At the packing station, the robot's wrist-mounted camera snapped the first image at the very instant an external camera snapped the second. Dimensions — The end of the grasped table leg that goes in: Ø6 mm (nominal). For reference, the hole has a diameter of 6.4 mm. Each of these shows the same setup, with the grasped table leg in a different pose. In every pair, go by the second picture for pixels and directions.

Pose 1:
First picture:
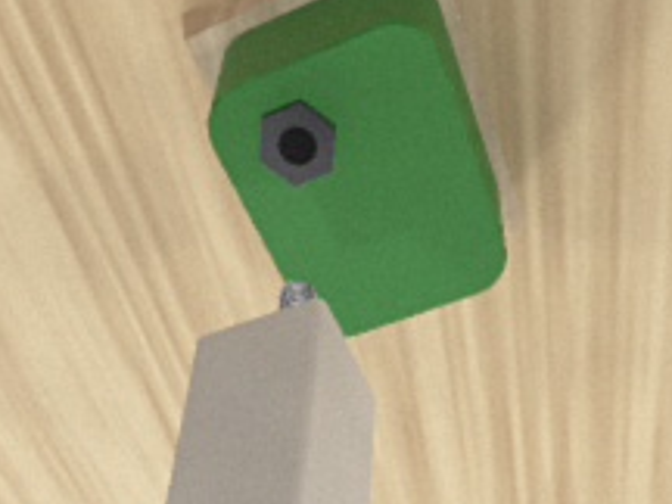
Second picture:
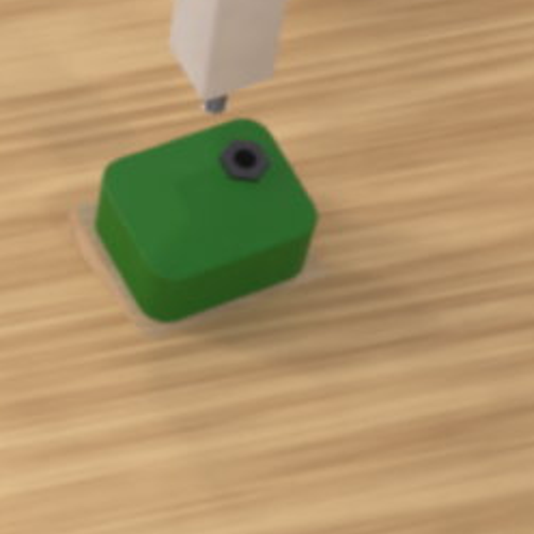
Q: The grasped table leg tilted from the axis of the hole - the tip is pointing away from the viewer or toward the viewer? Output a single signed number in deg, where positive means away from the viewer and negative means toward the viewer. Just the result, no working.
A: -1
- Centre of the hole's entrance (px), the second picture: (245, 158)
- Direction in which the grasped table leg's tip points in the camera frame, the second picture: [-0.14, 0.49, 0.86]
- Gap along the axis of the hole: 24 mm

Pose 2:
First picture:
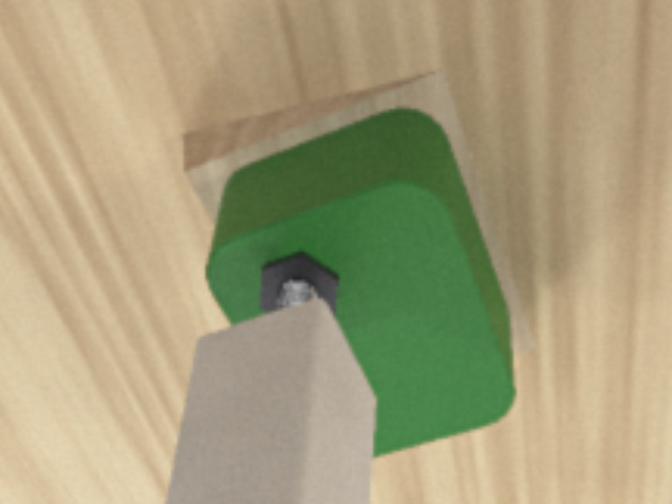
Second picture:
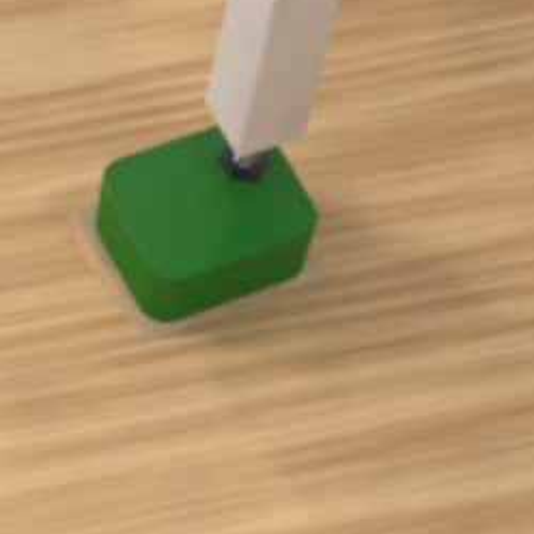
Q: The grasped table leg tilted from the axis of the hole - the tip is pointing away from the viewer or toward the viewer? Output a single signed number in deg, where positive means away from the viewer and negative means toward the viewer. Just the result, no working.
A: 0
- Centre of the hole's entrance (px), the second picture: (245, 158)
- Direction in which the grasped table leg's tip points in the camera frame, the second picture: [-0.17, 0.47, 0.86]
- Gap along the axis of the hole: 0 mm

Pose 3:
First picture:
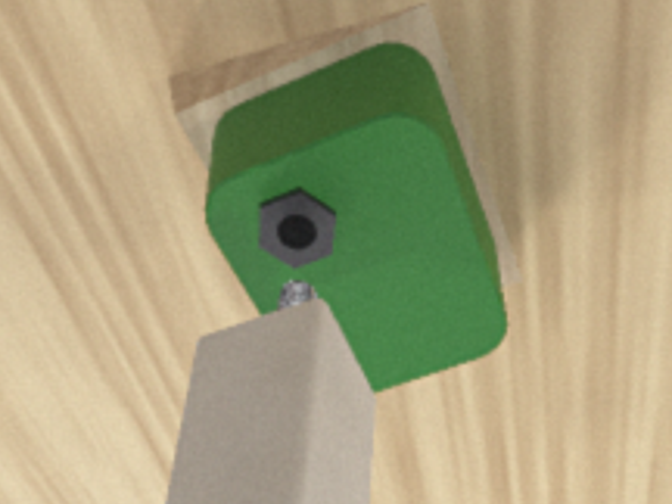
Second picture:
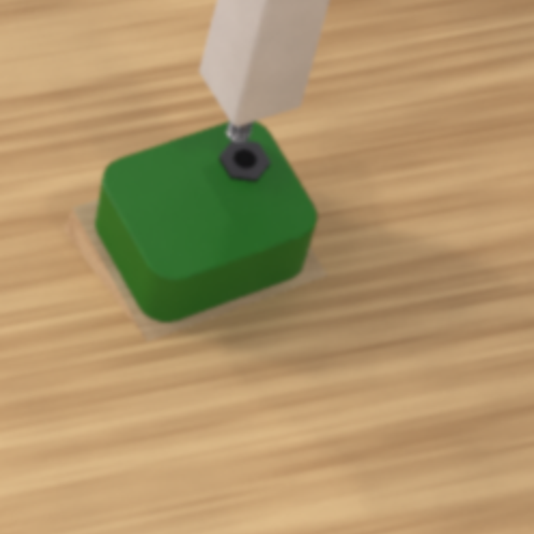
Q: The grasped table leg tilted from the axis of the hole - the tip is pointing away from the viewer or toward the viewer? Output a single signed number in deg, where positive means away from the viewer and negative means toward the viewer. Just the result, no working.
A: -4
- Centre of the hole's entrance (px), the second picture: (245, 158)
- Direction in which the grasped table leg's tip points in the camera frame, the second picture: [-0.20, 0.53, 0.83]
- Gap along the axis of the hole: 11 mm

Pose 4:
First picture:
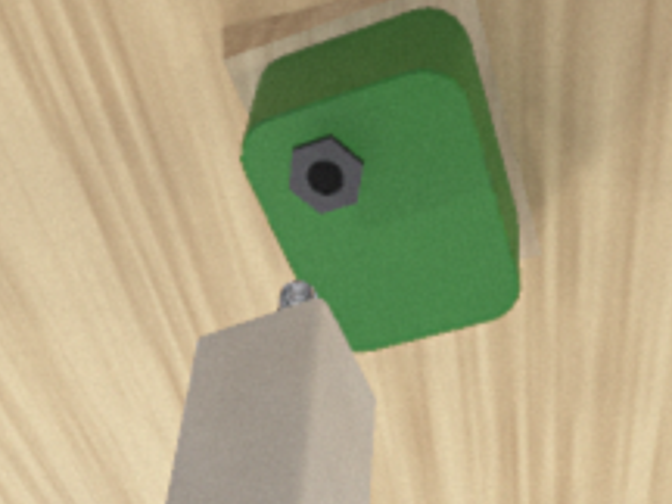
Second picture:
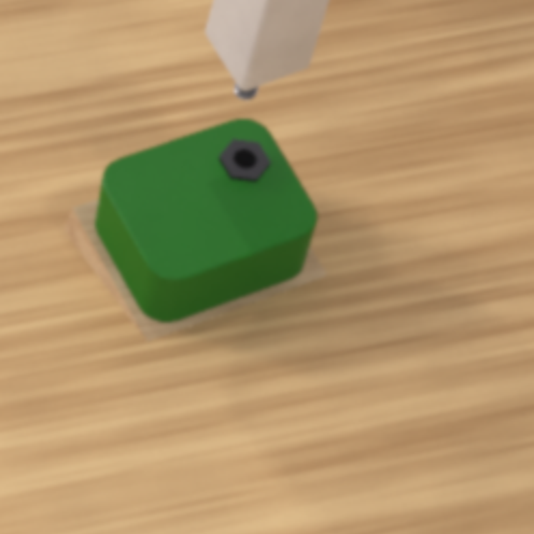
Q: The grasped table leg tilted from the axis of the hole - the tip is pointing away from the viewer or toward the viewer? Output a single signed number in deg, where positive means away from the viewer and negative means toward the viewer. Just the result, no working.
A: 1
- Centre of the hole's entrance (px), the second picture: (245, 158)
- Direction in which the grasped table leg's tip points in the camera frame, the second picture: [-0.20, 0.45, 0.87]
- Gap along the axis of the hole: 27 mm

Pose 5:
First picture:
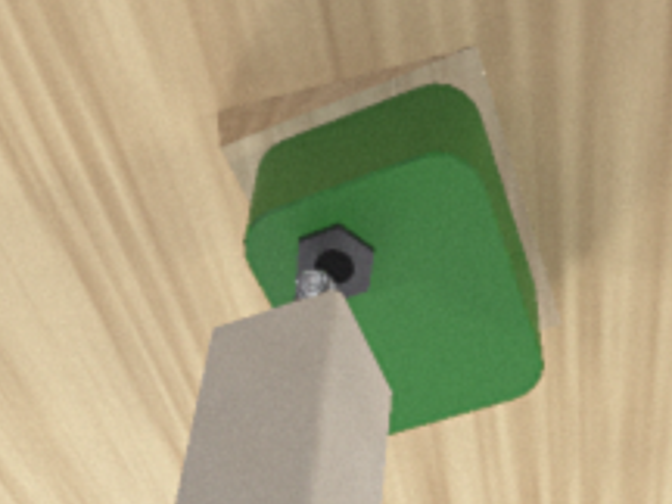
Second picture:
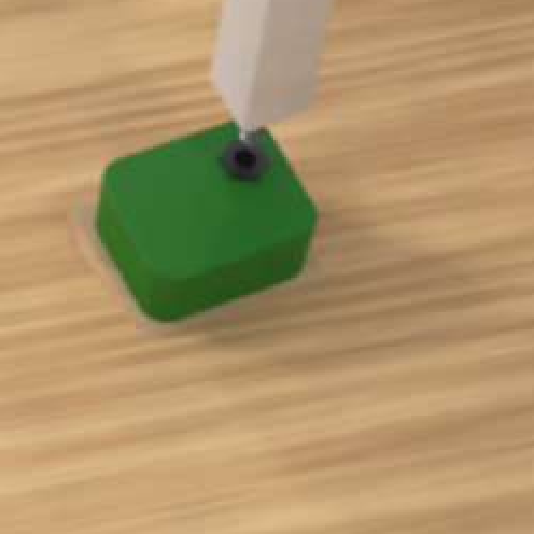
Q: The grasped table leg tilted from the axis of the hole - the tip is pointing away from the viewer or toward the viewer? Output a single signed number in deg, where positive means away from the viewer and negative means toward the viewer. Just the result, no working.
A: -1
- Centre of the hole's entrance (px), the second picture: (245, 158)
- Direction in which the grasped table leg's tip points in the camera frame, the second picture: [-0.15, 0.50, 0.86]
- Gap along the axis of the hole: 7 mm
